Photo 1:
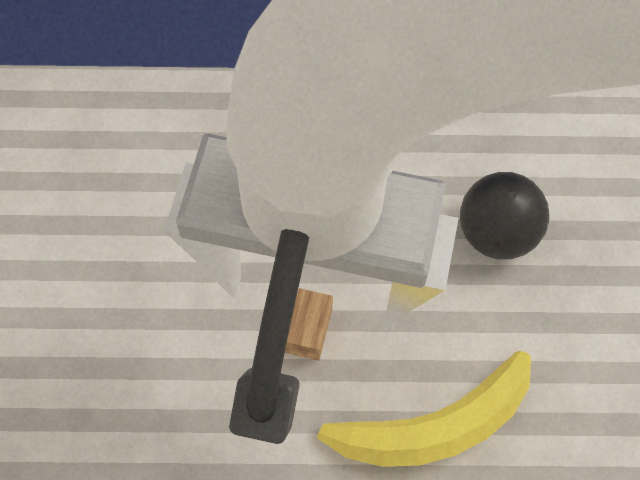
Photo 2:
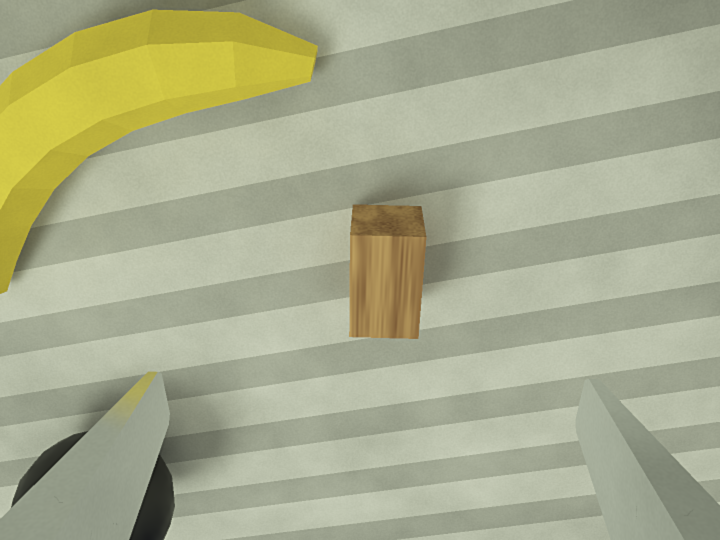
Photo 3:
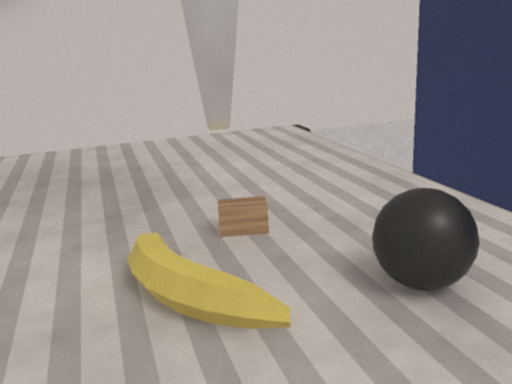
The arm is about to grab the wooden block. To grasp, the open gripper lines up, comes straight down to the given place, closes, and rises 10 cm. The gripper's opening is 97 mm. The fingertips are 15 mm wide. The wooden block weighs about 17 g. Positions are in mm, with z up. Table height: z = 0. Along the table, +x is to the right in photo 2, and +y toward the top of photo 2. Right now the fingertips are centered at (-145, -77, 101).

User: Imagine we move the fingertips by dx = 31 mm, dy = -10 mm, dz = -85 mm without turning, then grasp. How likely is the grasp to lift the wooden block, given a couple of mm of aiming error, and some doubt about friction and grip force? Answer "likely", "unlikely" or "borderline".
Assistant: likely

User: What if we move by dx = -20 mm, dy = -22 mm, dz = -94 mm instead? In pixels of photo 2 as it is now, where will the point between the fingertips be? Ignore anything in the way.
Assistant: (322, 276)

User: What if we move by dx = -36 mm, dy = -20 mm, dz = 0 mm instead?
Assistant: (227, 456)
